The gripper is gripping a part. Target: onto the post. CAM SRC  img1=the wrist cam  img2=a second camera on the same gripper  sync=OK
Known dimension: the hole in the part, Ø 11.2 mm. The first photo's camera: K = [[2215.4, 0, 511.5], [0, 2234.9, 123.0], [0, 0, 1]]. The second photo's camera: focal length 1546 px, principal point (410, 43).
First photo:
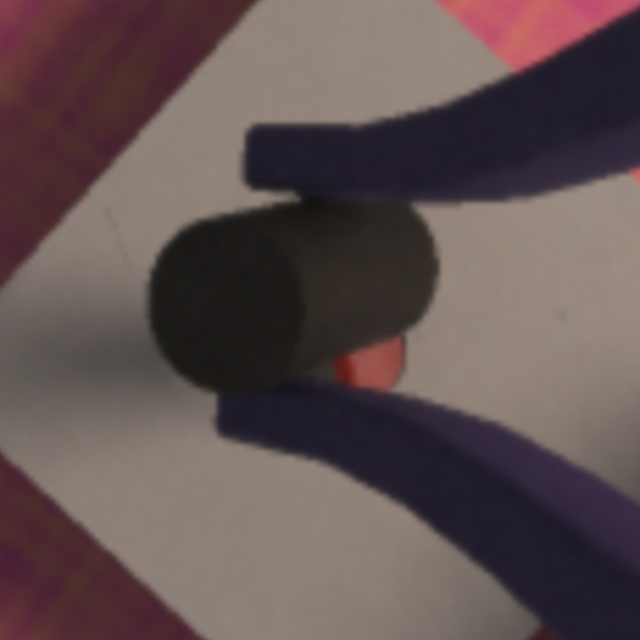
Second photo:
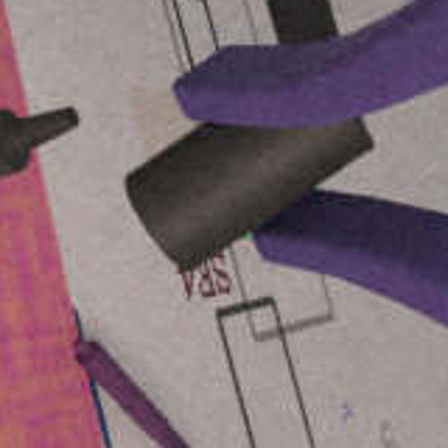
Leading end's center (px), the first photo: (368, 263)
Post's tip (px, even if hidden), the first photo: (266, 400)
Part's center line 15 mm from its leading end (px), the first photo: (296, 285)
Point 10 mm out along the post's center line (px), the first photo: (254, 407)
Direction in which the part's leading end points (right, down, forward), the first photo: [0.36, -0.06, 0.93]
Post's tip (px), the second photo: (72, 117)
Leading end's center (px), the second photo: (158, 224)
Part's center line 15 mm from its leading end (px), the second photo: (256, 157)
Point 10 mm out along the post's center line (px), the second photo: (138, 93)
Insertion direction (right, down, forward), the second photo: [-0.90, 0.31, 0.30]
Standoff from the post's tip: 8.6 mm
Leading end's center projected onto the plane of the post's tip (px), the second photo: (100, 243)
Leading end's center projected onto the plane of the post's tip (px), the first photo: (374, 264)
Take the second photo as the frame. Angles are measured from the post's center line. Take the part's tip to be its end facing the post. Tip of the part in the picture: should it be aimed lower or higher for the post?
higher
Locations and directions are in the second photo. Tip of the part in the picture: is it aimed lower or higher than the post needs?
lower
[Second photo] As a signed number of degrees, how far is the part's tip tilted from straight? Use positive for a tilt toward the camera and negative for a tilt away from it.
+16°
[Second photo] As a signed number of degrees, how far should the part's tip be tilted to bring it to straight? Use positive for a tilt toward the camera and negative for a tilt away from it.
-16°
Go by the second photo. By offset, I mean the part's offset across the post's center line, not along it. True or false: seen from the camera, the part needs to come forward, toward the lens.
False
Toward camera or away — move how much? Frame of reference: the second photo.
3.5 mm away from the camera.
